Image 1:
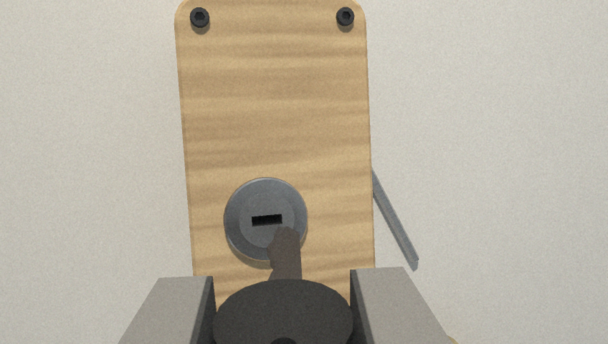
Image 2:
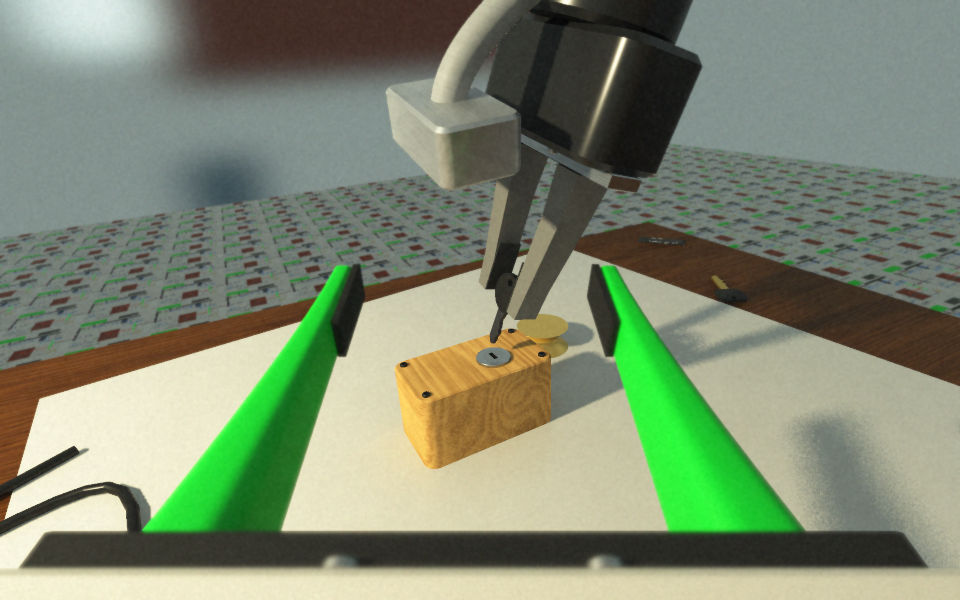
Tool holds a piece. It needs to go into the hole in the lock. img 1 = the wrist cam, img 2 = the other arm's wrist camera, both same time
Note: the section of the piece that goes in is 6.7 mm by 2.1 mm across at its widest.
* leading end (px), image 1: (283, 231)
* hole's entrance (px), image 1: (267, 220)
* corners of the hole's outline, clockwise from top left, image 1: (251, 216), (281, 213), (282, 223), (252, 226)
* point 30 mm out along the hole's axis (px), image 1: (292, 252)
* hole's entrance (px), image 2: (493, 355)
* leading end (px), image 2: (492, 342)
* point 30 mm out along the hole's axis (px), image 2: (490, 307)
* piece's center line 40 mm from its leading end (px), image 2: (513, 279)
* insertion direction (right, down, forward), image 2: [0.06, 0.91, 0.41]
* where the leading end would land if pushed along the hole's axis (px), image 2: (493, 353)
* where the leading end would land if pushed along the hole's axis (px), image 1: (278, 225)

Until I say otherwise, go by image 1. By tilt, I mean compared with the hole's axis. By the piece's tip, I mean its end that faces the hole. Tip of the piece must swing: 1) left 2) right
1

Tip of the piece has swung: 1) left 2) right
2

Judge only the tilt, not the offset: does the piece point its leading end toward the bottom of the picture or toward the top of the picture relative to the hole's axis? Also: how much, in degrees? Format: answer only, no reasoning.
up, 16°

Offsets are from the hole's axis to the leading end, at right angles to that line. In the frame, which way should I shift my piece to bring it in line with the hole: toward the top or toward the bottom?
top

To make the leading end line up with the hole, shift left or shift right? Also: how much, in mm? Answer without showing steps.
left, 3 mm

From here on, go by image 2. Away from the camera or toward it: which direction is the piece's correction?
Toward the camera.

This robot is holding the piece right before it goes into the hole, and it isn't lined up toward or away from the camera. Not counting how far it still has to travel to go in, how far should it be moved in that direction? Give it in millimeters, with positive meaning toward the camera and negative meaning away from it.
+3 mm

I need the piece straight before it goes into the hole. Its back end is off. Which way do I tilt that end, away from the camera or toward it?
Away from the camera.
